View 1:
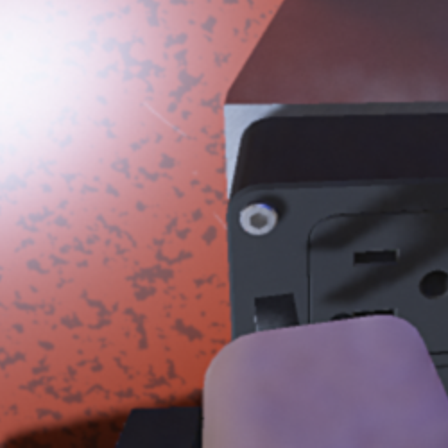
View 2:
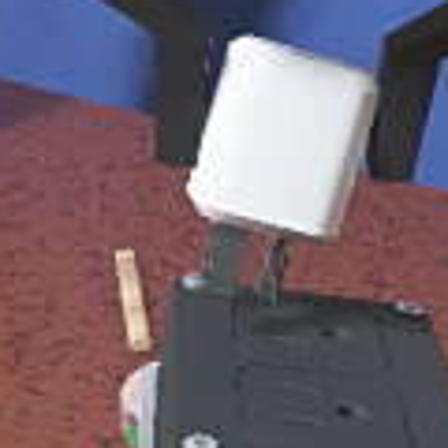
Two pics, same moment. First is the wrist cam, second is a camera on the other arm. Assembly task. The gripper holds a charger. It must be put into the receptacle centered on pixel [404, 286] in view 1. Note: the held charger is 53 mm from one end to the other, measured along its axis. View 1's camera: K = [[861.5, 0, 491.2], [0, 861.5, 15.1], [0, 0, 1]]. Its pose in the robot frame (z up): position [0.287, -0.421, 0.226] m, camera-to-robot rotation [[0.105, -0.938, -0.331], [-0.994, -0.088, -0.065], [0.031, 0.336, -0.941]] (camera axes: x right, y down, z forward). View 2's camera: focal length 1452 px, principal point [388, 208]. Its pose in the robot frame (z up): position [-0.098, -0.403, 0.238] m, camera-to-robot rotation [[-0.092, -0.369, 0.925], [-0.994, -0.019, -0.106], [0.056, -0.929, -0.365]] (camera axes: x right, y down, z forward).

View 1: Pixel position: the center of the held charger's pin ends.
[305, 329]
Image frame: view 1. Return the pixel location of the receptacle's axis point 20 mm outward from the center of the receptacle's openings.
[414, 366]
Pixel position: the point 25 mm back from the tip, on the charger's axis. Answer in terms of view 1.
[323, 420]
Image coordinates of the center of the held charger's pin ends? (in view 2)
[237, 295]
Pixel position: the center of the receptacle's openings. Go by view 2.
[309, 331]
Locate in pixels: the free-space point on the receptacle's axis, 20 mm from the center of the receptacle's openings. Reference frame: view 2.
[326, 248]
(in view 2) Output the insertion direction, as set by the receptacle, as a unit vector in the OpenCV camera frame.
[-0.20, 0.92, 0.34]
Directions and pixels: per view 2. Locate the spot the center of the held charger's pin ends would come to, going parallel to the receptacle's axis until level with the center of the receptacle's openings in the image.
[232, 325]
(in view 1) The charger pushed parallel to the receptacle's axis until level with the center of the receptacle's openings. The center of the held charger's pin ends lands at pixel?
[306, 301]
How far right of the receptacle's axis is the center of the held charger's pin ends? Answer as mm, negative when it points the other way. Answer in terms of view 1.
-17.2
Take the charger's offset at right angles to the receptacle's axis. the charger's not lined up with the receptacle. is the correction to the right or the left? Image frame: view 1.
to the right
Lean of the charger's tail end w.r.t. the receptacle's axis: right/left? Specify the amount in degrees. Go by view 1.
Right, 8 deg
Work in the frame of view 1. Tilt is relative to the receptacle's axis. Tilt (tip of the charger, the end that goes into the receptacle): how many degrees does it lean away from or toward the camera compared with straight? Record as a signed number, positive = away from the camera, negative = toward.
9°
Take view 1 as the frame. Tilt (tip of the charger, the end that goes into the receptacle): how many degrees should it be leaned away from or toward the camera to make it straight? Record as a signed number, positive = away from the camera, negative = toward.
-9°
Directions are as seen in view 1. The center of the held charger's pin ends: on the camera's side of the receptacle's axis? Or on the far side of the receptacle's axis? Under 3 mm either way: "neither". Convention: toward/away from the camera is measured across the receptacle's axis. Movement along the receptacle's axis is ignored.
neither
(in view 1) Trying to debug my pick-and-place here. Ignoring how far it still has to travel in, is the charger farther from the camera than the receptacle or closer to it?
Farther
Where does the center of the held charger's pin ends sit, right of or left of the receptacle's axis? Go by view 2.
Left
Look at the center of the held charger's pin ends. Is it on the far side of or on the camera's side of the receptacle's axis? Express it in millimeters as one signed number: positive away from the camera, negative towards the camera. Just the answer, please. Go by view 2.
-4.3
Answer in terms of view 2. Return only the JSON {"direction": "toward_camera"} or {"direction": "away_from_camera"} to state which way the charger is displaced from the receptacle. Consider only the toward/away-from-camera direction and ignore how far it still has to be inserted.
{"direction": "toward_camera"}
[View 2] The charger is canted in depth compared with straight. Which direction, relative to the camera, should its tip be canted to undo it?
Away from the camera
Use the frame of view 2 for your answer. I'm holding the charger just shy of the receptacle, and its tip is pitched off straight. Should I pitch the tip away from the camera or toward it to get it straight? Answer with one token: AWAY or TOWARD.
AWAY
